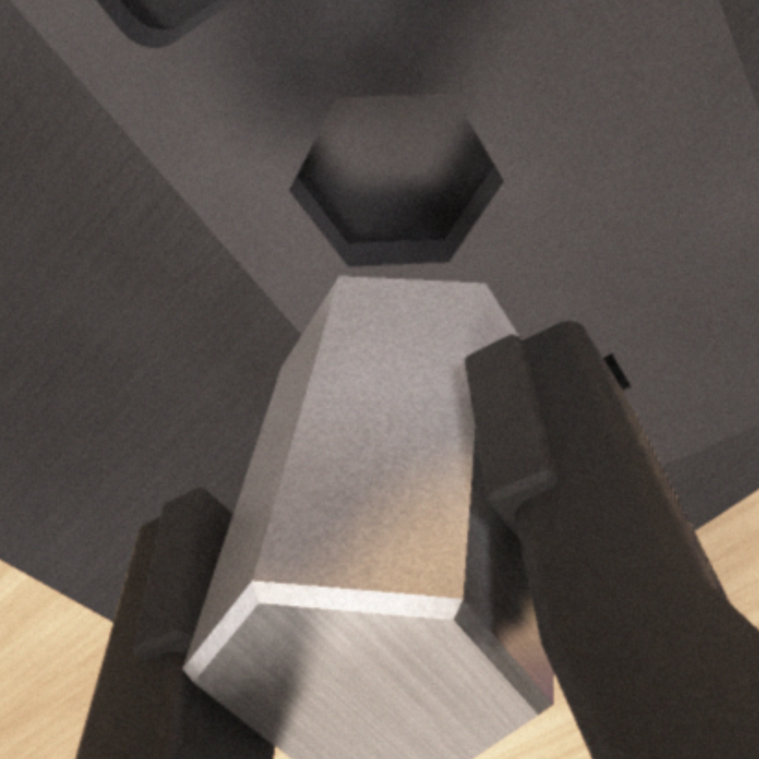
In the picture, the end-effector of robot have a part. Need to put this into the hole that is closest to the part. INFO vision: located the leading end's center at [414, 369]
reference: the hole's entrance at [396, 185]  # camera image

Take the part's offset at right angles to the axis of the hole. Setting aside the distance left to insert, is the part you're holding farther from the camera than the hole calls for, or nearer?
Farther

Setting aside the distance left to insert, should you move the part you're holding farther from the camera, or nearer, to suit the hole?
Nearer

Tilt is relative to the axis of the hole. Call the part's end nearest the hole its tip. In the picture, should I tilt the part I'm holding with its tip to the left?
Yes

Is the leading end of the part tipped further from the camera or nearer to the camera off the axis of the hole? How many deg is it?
nearer, 1°

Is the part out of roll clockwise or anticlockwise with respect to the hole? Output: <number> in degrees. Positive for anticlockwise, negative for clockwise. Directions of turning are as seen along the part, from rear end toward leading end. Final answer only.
0

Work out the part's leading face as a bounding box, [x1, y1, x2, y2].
[299, 279, 530, 446]

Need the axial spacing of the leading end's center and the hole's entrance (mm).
38.9 mm

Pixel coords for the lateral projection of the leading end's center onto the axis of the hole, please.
[414, 358]

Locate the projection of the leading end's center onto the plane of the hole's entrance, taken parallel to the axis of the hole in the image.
[396, 194]

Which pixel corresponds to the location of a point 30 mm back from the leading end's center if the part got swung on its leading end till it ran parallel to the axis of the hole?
[437, 599]
